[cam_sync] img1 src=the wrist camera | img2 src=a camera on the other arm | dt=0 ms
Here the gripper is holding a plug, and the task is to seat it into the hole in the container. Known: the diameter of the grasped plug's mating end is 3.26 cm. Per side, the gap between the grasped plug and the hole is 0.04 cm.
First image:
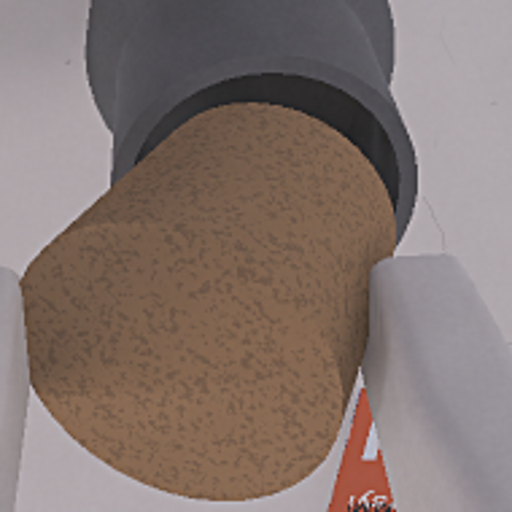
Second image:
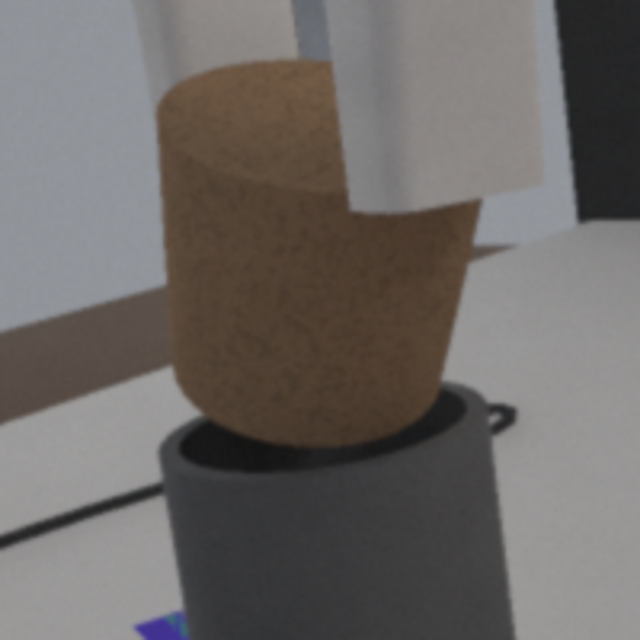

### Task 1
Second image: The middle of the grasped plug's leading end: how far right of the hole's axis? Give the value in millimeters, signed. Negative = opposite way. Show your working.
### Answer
Leading end at [308, 365], hole at [323, 423]
Gap along the axis ≈ 7.2 mm
Pushed straight in, it lands at [317, 425]
Its miss has a component of 6.8 px left
Scale that way ≈ 8.74 px/mm
Offset = 6.8 / 8.74 = 0.8 mm
Answer: -0.8

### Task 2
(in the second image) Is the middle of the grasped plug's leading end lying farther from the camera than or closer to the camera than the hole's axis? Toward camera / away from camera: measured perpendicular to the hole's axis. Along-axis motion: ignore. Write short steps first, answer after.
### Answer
The second image: leading end at [308, 365], hole at [323, 423]
The first image: leading end at [269, 219], hole at [265, 195]
Let g be the gap along the axis, d the offset away from the second image's camera, and s the offset to the right in the second image
s ≈ -0.8 mm
In the second image it looks 6.7 mm out along the axis: 0.96 g + 0.27 d = 6.7
In the first image it looks -0.1 mm across the axis (right is positive): 0.82 d - 0.58 s = -0.1
Solving: g = 7.2 mm, d = -0.7 mm
Answer: Closer

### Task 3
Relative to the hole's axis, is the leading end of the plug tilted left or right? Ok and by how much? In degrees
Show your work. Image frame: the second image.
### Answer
Leading end at [308, 365]
30 mm back along its center line: [327, 121]
If it were straight, that would be at [270, 101]
The difference has a component of 52.6 px right
At about 9.44 px/mm, that's 52.6 / 9.44 = 5.6 mm
Its tail end leans asin(5.6 / 30) = 11° that way, so its leading end points left
Answer: Left, 11 degrees

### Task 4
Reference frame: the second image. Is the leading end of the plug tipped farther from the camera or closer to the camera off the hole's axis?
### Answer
Farther
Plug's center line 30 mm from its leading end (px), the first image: [171, 371]
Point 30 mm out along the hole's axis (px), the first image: [291, 343]
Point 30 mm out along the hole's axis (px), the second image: [286, 164]
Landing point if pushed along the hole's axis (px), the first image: [264, 188]
